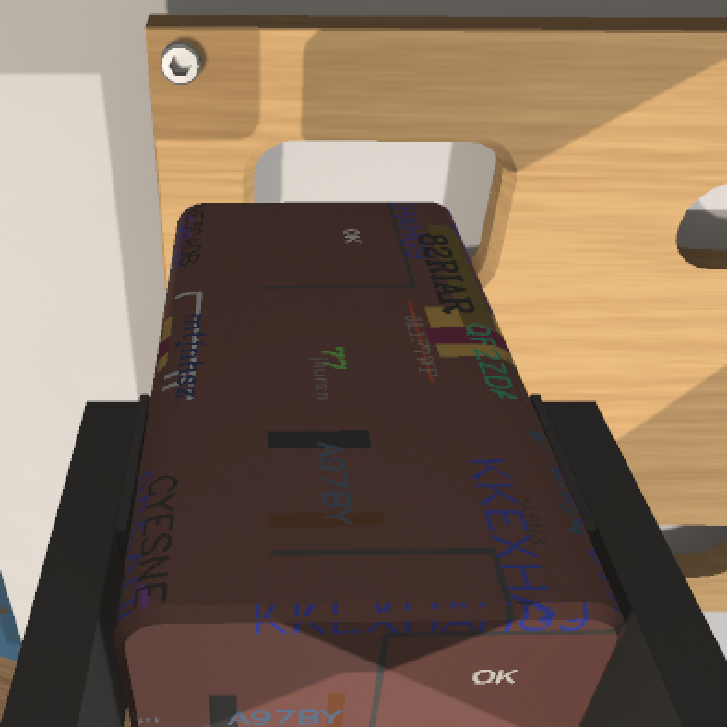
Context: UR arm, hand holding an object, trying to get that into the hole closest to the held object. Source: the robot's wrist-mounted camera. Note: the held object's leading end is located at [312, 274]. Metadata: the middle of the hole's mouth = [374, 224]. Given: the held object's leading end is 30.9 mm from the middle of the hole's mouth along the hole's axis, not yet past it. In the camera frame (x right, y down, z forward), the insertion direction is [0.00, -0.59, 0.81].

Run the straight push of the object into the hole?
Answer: Not yet. Shift the object 11 mm right and 11 mm to the far side. Then slide it straight in.
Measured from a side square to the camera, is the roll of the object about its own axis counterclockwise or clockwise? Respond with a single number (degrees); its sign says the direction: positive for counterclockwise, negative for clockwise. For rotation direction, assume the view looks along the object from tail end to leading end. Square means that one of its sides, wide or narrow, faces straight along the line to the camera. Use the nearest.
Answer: -8
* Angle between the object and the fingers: 1 degree
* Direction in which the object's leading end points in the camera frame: [-0.01, -0.59, 0.81]
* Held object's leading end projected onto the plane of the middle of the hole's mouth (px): [303, 181]
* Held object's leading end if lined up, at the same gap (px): [397, 322]
